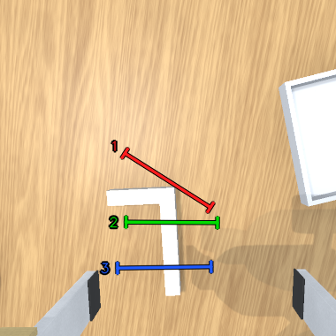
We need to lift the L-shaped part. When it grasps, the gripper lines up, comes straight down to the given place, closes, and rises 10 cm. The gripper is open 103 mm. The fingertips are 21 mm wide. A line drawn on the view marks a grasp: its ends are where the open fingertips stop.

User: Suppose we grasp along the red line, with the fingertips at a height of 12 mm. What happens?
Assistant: It slips out as the fingers close.
